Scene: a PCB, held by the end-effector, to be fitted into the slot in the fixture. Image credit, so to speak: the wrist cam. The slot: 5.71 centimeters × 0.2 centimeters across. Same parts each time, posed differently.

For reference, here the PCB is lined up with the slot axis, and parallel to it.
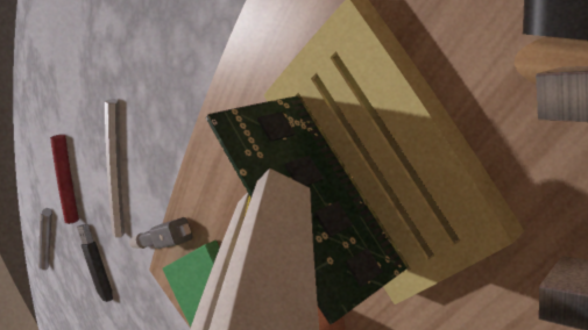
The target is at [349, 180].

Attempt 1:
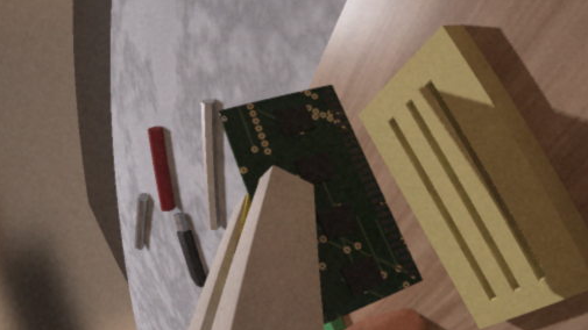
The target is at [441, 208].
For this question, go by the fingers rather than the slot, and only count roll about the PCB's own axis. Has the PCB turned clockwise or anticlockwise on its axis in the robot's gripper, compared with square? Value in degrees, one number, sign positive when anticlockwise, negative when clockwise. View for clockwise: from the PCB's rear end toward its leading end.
-2
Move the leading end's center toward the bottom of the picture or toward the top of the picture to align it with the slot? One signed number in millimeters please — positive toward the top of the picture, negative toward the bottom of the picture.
-14.0
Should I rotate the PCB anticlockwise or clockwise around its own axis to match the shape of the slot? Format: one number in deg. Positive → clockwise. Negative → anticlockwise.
0

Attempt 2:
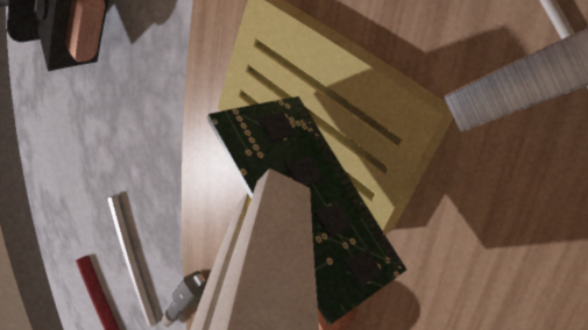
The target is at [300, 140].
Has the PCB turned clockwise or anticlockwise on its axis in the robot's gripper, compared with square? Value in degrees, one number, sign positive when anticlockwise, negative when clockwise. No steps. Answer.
0
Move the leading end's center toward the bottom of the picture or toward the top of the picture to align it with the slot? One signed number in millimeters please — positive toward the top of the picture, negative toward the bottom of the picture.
+15.8
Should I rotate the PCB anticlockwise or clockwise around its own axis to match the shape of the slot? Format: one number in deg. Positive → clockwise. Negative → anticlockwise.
-23

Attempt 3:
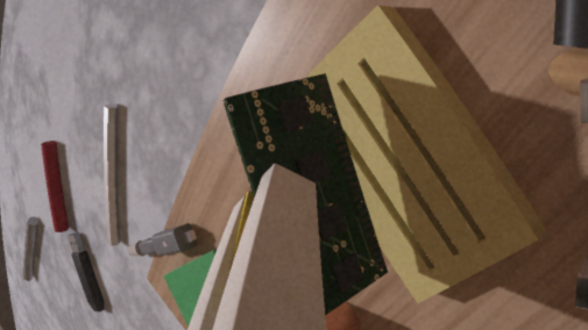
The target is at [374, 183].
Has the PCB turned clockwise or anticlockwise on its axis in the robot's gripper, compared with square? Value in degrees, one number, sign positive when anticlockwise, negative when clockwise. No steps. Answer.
-22
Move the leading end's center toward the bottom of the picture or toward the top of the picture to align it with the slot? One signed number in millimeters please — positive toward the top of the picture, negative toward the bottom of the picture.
-4.0
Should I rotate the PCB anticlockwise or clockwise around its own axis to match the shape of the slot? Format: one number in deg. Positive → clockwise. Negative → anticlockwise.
-22

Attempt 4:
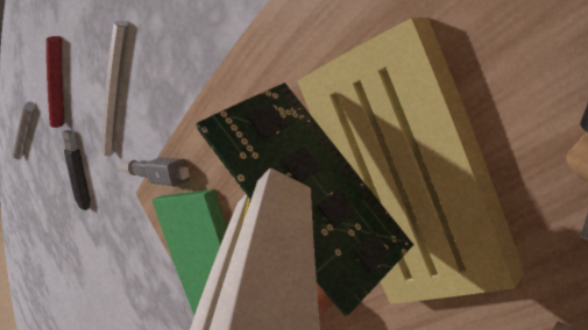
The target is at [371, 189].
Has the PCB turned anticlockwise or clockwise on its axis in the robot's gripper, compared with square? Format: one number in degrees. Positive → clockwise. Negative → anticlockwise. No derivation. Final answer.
0
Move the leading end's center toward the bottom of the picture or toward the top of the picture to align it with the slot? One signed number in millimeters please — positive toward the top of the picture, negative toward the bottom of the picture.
-9.3
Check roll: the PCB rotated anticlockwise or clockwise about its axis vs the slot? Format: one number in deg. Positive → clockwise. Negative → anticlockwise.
-16

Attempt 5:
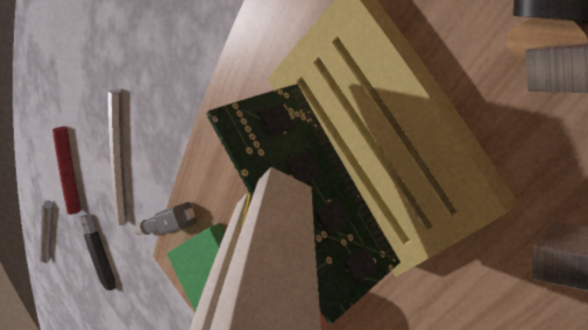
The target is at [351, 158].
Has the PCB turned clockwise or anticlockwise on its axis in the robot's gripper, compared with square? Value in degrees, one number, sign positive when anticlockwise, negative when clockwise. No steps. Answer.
-7
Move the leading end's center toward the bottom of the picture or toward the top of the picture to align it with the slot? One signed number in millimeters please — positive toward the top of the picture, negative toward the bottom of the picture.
+3.4
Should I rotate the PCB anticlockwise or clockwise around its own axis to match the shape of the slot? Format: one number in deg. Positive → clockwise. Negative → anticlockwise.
-7

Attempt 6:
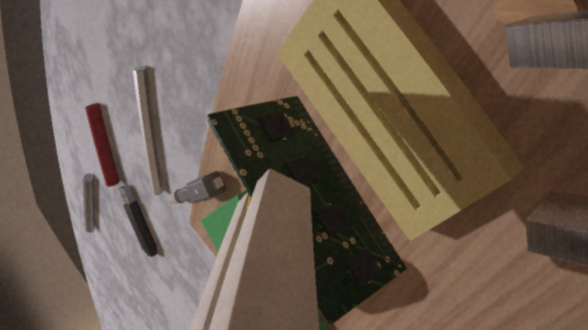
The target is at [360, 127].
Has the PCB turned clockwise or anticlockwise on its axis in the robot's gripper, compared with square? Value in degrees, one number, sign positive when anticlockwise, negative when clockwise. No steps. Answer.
0
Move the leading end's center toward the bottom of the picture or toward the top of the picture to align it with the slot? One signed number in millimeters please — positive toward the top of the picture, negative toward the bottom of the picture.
+11.6
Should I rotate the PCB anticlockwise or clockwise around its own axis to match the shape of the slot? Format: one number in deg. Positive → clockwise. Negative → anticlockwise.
0
